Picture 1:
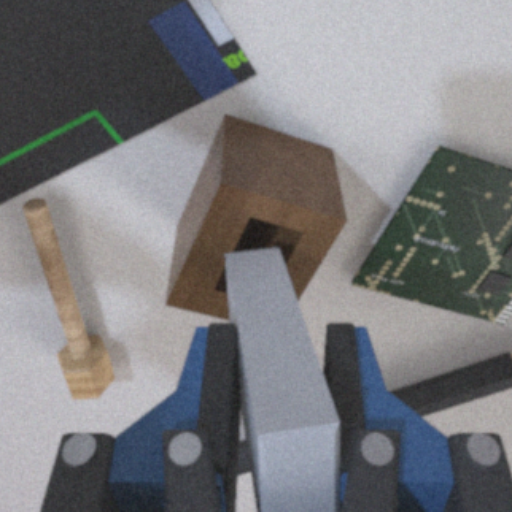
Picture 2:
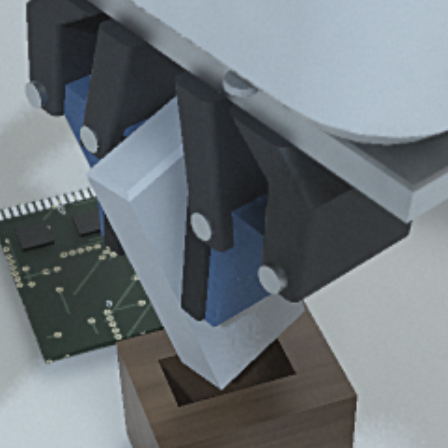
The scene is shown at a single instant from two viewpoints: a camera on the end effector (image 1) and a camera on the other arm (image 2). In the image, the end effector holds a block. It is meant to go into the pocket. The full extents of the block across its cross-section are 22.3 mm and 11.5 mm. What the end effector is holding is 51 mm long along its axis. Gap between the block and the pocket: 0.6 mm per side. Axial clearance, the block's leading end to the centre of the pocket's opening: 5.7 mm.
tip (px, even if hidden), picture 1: (253, 293)
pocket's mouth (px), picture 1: (257, 262)
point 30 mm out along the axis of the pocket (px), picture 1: (259, 379)
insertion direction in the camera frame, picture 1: [-0.04, -0.54, 0.84]
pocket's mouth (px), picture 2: (226, 366)
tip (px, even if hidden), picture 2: (244, 339)
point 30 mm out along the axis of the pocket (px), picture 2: (223, 250)
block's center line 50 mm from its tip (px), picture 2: (159, 145)
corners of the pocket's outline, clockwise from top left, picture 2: (157, 360), (272, 328), (296, 374), (178, 407)
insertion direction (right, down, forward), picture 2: [0.01, 0.67, 0.74]
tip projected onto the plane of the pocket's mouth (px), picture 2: (245, 359)
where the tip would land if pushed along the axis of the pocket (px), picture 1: (253, 274)

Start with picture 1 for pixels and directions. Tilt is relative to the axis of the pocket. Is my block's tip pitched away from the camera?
Yes.

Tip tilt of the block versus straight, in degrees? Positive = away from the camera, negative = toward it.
+14°

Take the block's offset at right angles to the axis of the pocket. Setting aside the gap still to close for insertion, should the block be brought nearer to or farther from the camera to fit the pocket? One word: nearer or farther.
nearer

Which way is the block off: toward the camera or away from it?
Away from the camera, 3.8 mm.

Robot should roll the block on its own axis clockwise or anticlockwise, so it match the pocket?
clockwise

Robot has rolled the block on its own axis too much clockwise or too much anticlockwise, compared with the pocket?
anticlockwise

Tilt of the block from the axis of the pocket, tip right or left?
left

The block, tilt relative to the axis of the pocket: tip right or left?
left

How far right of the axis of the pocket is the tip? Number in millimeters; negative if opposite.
-0.9

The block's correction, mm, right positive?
0.9 mm
